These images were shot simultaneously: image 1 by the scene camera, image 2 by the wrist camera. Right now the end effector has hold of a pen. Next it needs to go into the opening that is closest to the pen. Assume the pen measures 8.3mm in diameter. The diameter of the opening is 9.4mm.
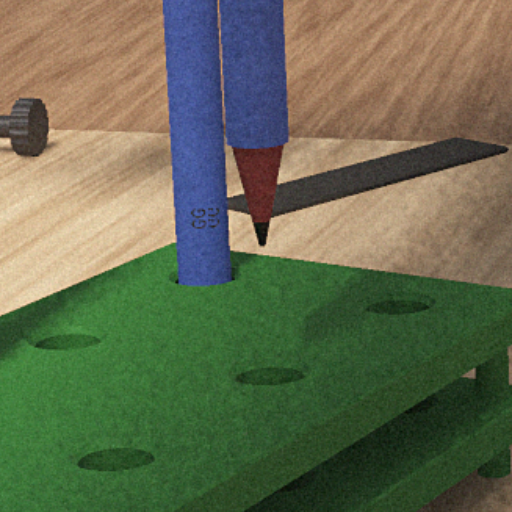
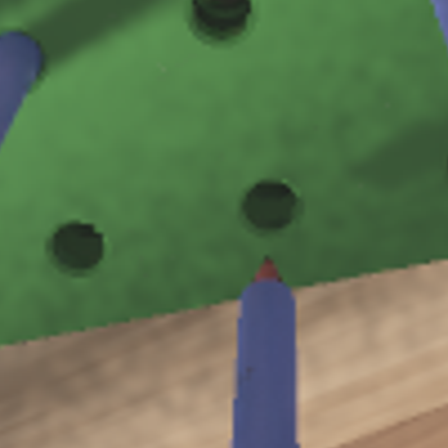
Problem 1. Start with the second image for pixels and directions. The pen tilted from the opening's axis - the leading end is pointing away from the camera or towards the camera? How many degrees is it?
0 degrees

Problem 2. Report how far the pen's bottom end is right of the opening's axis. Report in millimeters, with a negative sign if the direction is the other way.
-0.3
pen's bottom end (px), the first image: [262, 245]
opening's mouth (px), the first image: [269, 371]
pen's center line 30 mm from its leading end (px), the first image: [252, 22]
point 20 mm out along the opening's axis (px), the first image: [262, 228]
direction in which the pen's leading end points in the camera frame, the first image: [0.04, 0.96, 0.26]
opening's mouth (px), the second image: [270, 208]
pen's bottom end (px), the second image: [268, 258]
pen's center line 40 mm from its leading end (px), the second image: [265, 405]
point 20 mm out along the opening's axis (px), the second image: [269, 265]
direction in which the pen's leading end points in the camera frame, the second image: [0.08, -0.54, 0.84]
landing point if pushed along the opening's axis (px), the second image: [269, 208]
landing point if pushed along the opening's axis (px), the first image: [268, 372]
